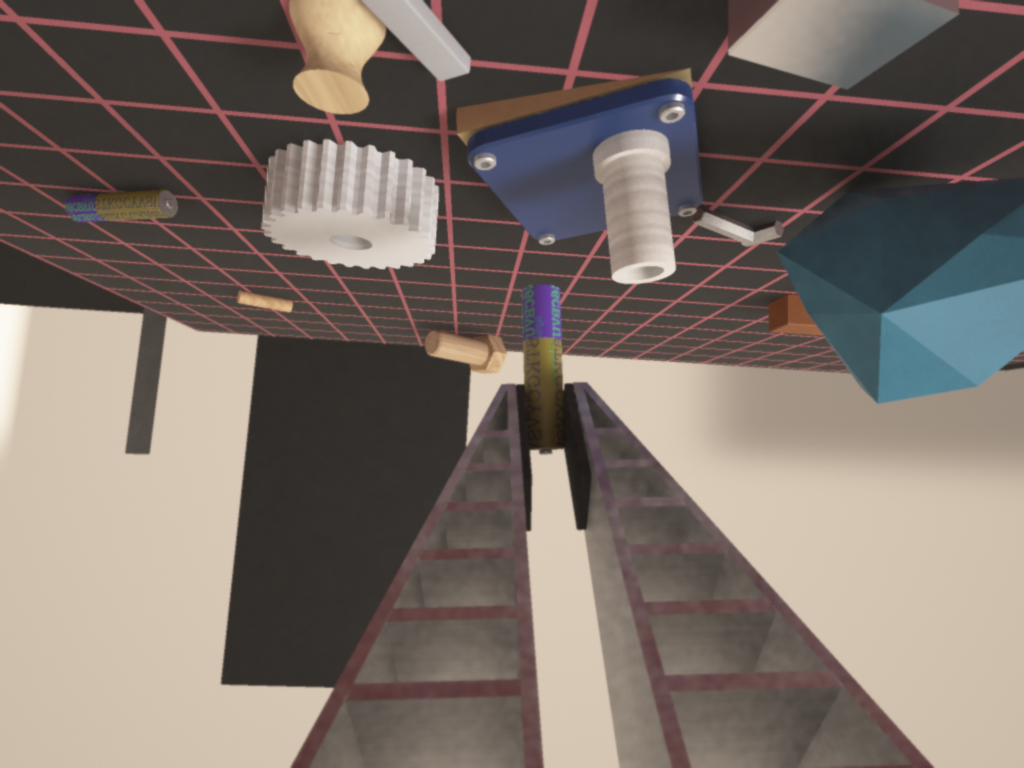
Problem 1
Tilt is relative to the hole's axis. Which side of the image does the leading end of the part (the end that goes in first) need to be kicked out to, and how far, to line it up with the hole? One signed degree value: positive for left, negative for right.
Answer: 3°
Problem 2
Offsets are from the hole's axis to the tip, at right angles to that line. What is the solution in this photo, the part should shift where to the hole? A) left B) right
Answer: B
